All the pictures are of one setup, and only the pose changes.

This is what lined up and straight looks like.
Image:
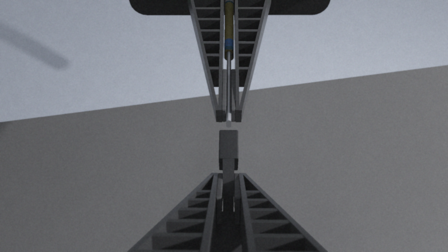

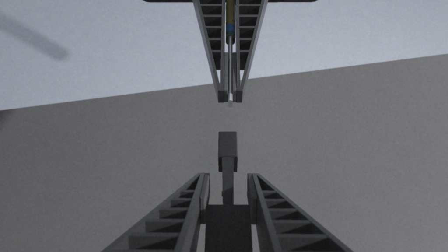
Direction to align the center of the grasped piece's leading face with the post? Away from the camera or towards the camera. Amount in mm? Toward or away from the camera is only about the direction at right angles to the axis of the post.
towards, 0.3 mm
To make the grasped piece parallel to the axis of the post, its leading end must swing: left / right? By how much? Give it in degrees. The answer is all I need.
right, 1°
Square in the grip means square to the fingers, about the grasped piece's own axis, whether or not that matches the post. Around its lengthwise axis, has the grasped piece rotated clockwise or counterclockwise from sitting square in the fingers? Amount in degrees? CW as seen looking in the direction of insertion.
0°
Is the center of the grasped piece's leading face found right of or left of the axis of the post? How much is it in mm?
left, 1.2 mm
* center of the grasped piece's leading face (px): (227, 139)
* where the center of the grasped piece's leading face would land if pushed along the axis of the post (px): (227, 104)
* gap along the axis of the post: 21.4 mm

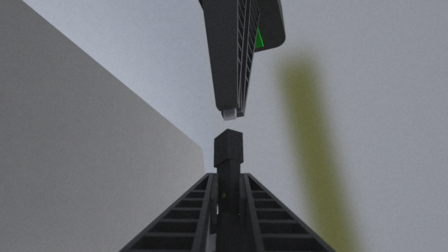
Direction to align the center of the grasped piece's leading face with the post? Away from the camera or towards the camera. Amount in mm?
away, 0.9 mm
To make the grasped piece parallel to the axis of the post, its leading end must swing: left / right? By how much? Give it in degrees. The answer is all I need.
right, 1°
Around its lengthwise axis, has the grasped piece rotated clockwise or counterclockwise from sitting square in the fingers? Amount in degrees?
clockwise, 31°
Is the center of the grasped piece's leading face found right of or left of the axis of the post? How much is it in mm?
left, 0.9 mm
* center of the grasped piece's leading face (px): (228, 135)
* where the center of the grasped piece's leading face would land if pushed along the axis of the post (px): (228, 117)
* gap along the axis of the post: 10.5 mm

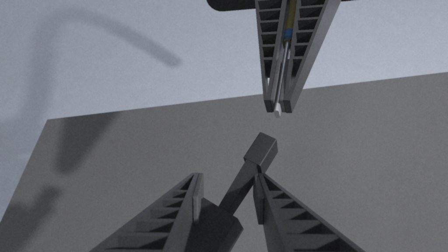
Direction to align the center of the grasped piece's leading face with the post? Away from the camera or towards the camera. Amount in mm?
towards, 0.1 mm
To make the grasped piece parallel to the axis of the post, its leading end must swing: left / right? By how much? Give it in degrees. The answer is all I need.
left, 21°
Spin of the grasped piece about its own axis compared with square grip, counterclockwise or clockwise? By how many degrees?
counterclockwise, 12°
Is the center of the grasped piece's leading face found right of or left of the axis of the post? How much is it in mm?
left, 1.4 mm
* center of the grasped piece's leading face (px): (269, 141)
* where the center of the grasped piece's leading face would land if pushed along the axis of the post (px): (274, 113)
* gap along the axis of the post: 16.1 mm

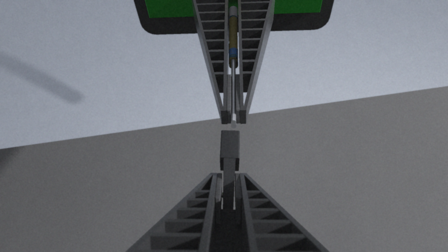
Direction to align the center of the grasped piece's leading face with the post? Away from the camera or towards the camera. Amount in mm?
away, 1.1 mm
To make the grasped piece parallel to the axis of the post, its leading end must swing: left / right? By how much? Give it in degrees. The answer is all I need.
left, 1°
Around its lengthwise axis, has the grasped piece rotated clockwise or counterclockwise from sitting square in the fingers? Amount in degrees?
0°
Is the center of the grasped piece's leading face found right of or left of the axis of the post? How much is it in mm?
left, 1.6 mm
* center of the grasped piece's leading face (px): (230, 137)
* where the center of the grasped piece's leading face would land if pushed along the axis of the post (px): (230, 123)
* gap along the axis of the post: 9.0 mm
